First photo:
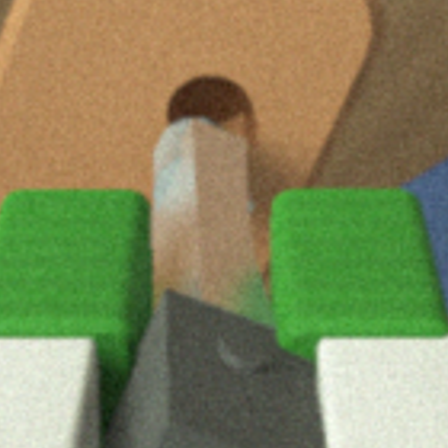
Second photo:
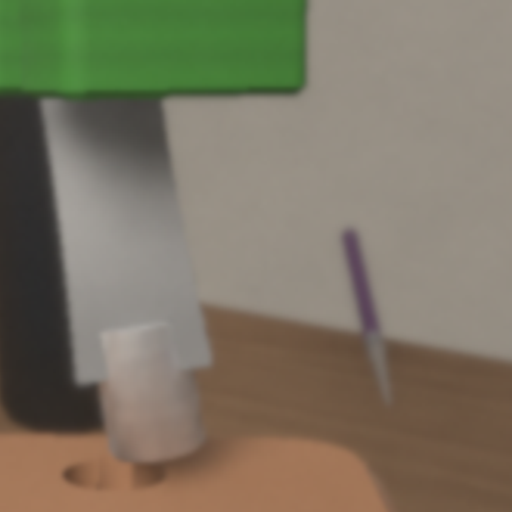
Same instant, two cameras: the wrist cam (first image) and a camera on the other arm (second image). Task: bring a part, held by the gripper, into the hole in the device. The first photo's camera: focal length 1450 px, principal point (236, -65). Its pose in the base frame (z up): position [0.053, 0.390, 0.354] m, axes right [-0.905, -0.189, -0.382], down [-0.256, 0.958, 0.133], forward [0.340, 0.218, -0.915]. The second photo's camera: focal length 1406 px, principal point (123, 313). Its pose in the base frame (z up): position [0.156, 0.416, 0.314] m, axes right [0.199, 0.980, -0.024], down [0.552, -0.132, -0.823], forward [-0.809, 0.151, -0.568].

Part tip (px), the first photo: (195, 155)
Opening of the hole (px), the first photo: (210, 114)
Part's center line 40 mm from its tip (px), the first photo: (209, 426)
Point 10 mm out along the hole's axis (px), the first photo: (205, 177)
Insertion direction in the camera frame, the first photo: [0.02, -0.32, 0.95]
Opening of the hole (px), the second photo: (114, 474)
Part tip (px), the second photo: (157, 448)
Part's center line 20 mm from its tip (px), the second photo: (109, 135)
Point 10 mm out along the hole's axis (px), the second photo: (115, 320)
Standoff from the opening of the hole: 2 mm
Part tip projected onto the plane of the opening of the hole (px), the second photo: (157, 475)
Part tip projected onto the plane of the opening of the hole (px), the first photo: (196, 144)

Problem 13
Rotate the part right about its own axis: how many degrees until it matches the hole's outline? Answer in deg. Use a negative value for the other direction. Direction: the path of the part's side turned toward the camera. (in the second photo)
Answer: 1

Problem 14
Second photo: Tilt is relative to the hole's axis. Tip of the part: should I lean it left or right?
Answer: Left.

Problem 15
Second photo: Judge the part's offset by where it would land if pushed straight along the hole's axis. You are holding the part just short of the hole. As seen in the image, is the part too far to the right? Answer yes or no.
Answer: Yes

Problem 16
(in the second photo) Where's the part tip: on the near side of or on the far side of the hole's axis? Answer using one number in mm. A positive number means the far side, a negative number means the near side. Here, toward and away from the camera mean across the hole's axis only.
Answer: 0
